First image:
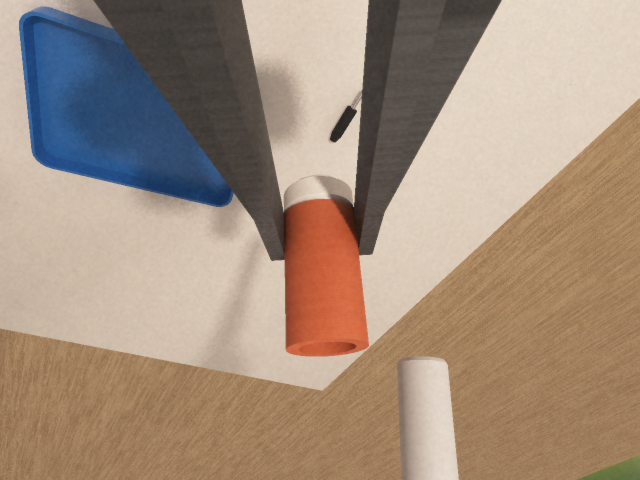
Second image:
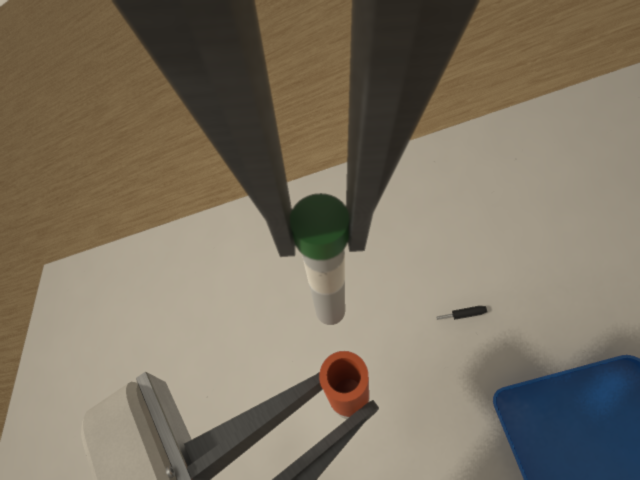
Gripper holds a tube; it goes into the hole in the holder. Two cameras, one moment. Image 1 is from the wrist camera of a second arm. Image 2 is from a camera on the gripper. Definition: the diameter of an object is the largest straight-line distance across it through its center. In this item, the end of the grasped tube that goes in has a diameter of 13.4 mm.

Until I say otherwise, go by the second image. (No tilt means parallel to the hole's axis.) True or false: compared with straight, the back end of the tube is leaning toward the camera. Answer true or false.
true
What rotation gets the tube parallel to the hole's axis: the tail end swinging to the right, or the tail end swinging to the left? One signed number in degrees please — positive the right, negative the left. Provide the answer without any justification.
-2
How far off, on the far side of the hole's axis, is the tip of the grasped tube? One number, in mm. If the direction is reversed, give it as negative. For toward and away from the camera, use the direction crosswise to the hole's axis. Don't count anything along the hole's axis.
28.3
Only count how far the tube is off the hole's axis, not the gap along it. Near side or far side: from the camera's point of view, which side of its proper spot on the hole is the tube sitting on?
Far side
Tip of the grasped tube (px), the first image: [421, 360]
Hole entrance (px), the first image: [327, 348]
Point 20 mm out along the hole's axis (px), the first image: [333, 438]
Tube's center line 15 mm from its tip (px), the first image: [425, 421]
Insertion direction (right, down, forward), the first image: [-0.05, -0.89, 0.46]
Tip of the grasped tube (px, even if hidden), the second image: [330, 311]
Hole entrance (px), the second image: [343, 375]
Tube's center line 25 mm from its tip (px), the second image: [328, 292]
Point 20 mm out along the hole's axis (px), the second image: [340, 361]
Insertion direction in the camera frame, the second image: [0.11, 0.55, 0.83]
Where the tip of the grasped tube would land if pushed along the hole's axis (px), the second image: [331, 313]
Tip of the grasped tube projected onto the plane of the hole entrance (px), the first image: [420, 351]
